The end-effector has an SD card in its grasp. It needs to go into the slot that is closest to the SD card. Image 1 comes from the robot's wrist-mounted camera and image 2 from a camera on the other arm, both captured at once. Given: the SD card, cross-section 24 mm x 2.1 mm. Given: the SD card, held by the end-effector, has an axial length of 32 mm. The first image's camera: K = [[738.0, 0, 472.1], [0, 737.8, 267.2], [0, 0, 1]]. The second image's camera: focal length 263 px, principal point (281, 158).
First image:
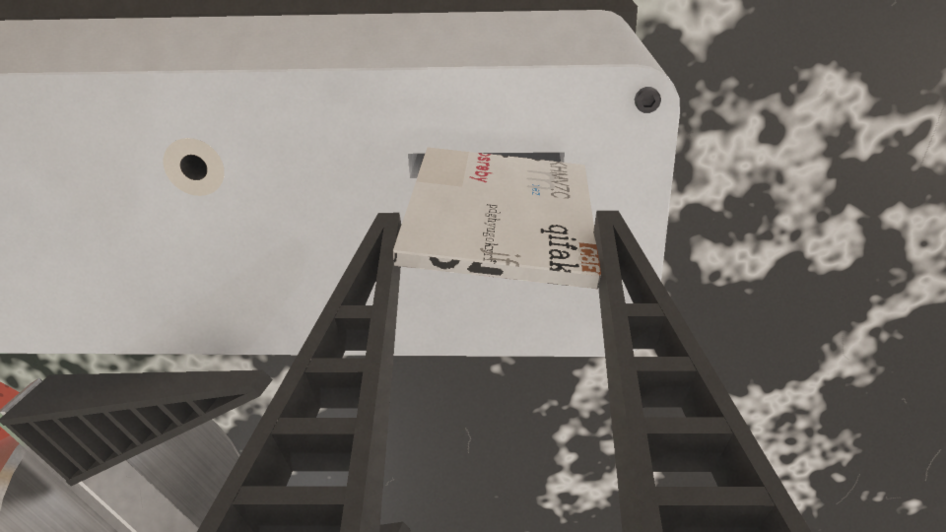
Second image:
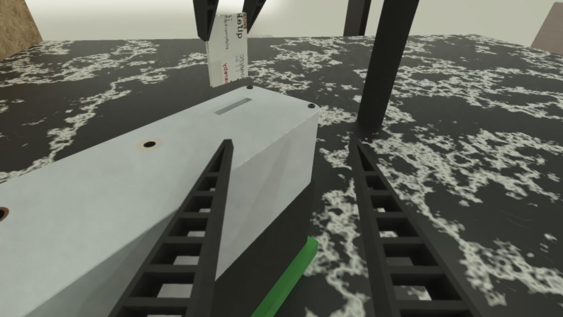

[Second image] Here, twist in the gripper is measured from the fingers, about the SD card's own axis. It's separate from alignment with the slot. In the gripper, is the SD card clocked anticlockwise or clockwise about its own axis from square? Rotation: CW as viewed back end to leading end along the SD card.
Clockwise
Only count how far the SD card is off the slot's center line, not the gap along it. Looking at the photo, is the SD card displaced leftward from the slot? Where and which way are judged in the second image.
Yes
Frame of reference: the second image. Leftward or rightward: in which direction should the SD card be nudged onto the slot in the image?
Rightward
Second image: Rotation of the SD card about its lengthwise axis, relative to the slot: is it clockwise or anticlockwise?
Clockwise
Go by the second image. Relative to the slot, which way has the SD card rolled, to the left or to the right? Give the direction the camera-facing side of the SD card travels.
Left
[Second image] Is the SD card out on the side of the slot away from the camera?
Yes
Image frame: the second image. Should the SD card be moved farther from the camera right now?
No
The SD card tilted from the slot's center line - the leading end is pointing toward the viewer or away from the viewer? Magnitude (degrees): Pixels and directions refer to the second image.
3° away
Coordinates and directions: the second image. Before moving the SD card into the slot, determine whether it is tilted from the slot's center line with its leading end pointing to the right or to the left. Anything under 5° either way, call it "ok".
ok
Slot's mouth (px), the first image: (485, 165)
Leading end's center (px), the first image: (505, 161)
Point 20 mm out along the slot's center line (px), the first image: (482, 213)
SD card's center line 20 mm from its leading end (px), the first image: (500, 222)
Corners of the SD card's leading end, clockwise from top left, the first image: (427, 146), (584, 164), (582, 177), (426, 159)
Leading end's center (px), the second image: (230, 81)
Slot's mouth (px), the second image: (233, 105)
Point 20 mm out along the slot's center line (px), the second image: (231, 68)
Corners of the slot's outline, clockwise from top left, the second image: (213, 112), (246, 97), (252, 99), (219, 115)
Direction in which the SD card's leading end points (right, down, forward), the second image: [-0.05, 0.79, 0.62]
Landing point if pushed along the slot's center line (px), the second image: (231, 101)
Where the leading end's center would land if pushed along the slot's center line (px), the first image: (505, 137)
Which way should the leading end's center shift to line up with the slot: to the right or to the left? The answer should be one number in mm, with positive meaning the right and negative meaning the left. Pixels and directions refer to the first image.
-3.1
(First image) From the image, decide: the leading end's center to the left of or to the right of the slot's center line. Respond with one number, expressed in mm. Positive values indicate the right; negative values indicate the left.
+3.1
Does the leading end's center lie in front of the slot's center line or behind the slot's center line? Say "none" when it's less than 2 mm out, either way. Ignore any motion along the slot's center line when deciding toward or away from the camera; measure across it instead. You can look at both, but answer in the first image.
In front
